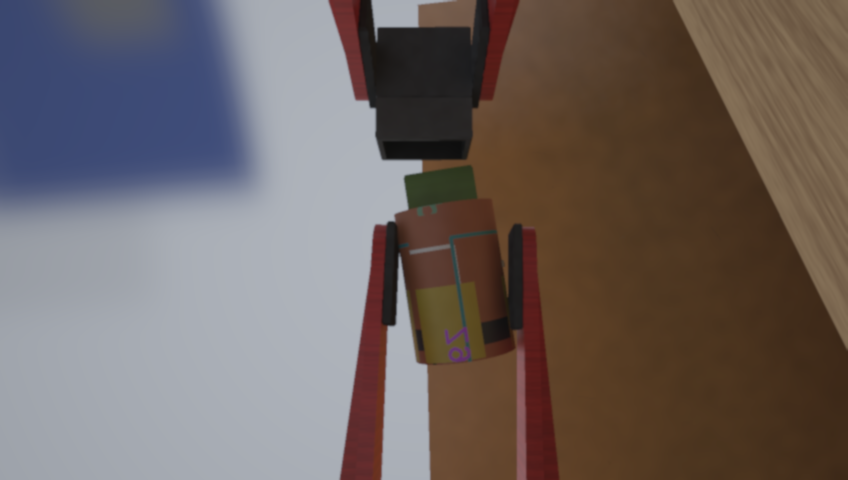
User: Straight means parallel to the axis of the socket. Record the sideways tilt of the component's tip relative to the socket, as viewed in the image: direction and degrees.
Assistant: Left, 8°
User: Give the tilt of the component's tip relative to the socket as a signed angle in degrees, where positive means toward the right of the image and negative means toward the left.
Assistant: -8°
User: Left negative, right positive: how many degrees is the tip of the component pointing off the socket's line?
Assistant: -8°
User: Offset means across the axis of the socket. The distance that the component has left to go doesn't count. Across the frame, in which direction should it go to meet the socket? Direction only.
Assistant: left
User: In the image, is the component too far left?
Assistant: No
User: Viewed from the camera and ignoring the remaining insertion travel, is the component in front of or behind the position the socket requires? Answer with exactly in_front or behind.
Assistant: behind
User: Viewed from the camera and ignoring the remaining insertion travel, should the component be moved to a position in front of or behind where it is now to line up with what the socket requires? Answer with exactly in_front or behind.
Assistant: in_front
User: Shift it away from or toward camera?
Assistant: Toward
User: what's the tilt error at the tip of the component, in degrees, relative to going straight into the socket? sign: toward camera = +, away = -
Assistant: +7°
